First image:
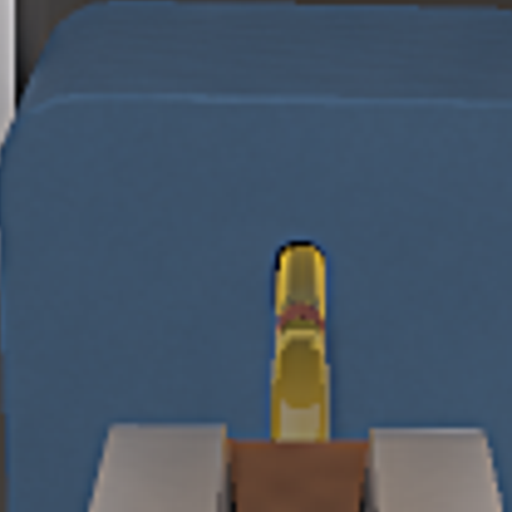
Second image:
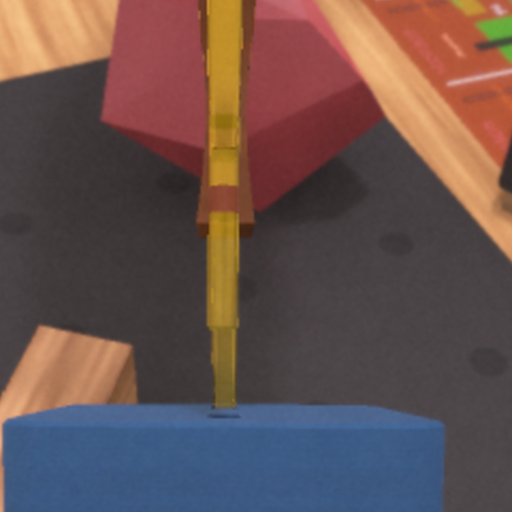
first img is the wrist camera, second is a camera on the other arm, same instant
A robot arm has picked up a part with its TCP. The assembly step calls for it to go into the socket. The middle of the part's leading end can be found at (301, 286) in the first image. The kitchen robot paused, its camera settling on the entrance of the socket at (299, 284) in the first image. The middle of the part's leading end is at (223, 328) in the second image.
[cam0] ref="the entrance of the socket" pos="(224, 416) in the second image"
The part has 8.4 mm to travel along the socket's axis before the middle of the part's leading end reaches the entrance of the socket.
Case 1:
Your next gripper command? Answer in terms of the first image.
Shift the part 3.1 mm away from the viewer. Then guide it straight in.
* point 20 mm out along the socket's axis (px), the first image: (297, 405)
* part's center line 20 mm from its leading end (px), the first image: (299, 416)
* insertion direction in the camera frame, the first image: [-0.02, -0.39, 0.92]
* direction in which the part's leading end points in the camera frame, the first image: [-0.02, -0.39, 0.92]
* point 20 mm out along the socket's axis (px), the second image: (225, 207)
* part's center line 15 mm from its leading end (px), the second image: (224, 164)
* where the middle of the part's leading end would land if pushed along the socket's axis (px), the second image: (222, 417)
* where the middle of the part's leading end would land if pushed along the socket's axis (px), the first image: (302, 241)
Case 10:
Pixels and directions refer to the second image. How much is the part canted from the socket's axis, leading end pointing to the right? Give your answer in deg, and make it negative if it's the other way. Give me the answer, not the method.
0
